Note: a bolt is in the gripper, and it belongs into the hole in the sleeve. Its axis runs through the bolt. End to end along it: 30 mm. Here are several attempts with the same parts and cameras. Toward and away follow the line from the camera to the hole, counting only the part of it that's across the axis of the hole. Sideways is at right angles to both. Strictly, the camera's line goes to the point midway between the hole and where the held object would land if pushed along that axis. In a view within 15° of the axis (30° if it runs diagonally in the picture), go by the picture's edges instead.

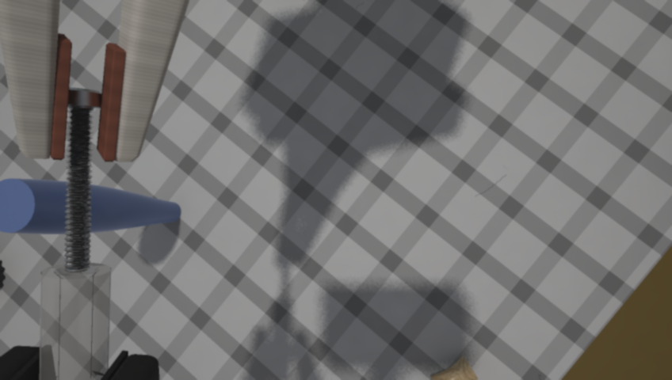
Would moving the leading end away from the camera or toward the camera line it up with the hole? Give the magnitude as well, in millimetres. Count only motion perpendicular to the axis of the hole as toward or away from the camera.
0.0 mm

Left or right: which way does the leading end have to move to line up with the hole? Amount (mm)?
0.0 mm

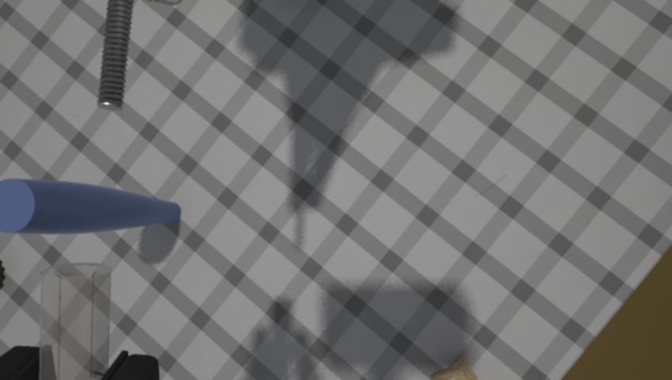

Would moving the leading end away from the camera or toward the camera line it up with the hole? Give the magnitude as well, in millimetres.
2.9 mm away

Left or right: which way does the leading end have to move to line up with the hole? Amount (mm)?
4.2 mm left

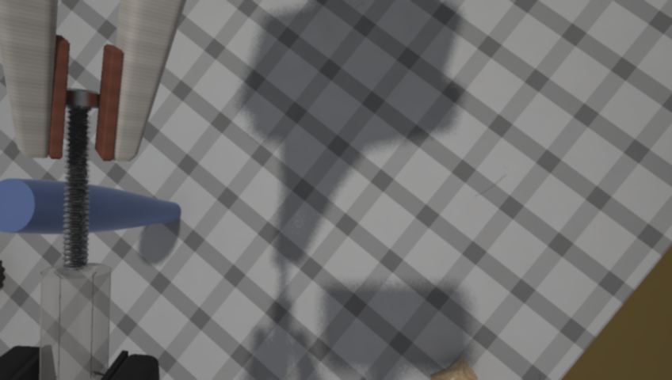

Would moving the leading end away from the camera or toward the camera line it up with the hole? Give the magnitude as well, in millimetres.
1.5 mm toward

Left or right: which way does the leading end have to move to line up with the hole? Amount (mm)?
0.3 mm right

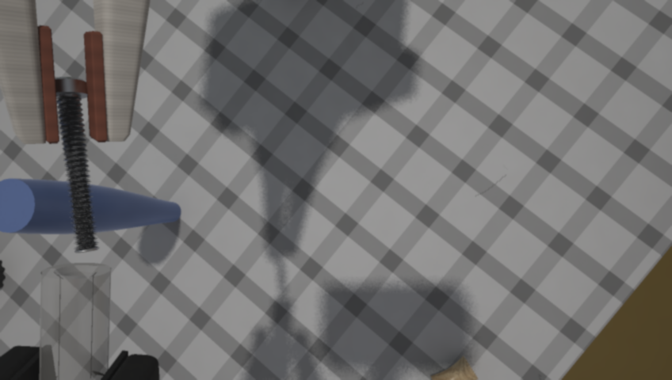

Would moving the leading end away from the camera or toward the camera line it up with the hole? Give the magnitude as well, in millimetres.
2.9 mm toward

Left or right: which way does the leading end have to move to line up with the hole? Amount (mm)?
1.4 mm left

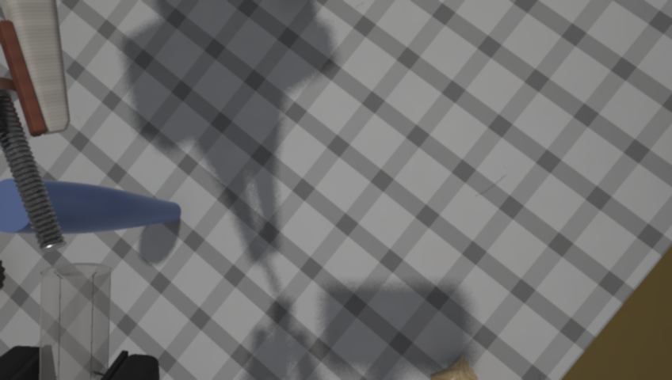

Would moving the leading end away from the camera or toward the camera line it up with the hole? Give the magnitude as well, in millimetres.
0.3 mm away

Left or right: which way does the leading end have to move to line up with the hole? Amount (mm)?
3.4 mm right

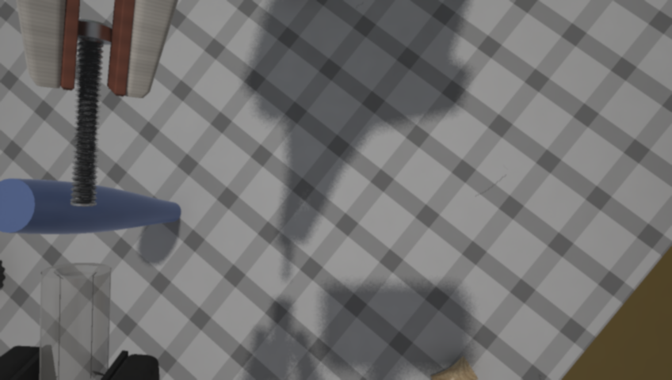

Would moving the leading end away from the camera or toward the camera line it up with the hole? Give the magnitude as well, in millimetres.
1.0 mm toward

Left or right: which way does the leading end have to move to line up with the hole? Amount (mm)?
0.7 mm left

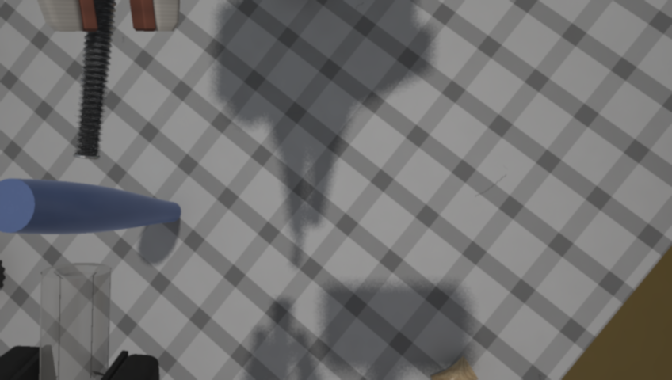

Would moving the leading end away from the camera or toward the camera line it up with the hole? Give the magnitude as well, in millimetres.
5.8 mm away

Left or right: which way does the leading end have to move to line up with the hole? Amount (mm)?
1.0 mm left

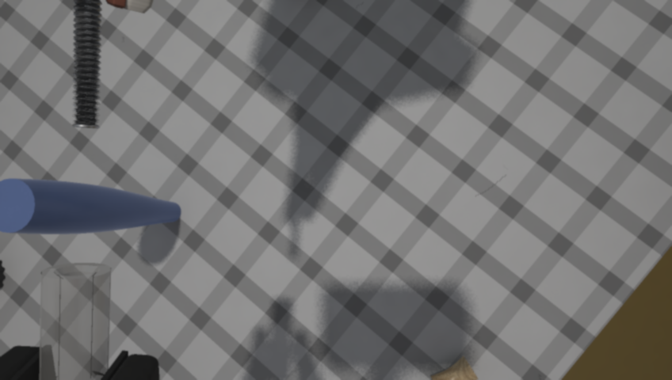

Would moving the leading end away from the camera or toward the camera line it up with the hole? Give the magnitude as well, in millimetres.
4.0 mm away

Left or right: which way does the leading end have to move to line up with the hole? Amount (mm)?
0.8 mm left
